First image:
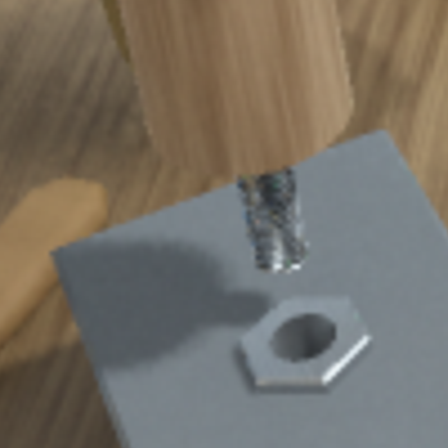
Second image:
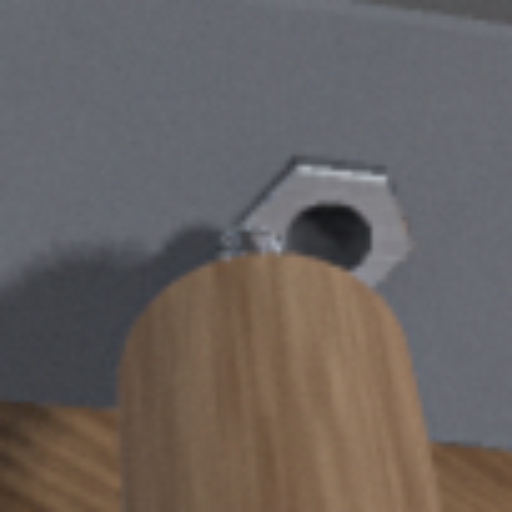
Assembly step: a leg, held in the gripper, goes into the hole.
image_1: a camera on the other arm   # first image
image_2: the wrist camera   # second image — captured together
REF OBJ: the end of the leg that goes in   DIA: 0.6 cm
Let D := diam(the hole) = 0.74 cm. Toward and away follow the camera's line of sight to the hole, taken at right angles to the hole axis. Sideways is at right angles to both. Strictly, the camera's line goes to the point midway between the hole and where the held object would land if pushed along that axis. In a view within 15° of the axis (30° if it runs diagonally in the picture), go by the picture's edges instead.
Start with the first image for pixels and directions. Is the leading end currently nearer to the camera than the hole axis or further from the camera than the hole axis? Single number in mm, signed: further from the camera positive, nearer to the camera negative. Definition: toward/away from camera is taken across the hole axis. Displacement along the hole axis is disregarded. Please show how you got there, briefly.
The first image: leading end at (281, 257), hole at (303, 337)
The second image: leading end at (249, 255), hole at (328, 240)
Let g be the gap along the axis, d the offset away from the first image's camera, and s the offset to the right in the first image
s ≈ 0.4 mm
In the first image it looks 9.2 mm out along the axis: 0.74 g + 0.68 d = 9.2
In the second image it looks -6.4 mm across the axis (right is positive): -0.92 d + 0.39 s = -6.4
Solving: g = 5.9 mm, d = 7.1 mm
=> 7.1

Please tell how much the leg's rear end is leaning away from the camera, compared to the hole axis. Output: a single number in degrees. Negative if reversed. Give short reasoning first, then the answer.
Leading end at (281, 257)
30 mm back along its center line: (235, 37)
If it were straight, that would be at (214, 43)
The difference has a component of 1.1 px further from the camera
At about 5.59 px/mm, that's 1.1 / 5.59 = 0.2 mm
Its rear end leans asin(0.2 / 30) = 0° that way
=> 0
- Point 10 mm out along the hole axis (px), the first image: (282, 272)
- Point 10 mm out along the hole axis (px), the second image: (337, 304)
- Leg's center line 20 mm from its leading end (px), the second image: (264, 382)
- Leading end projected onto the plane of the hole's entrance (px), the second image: (246, 219)
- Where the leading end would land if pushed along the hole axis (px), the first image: (293, 295)

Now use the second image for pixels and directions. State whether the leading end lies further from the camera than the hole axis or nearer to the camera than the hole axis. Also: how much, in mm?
2.9 mm nearer

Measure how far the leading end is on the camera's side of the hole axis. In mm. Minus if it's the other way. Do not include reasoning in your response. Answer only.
2.9
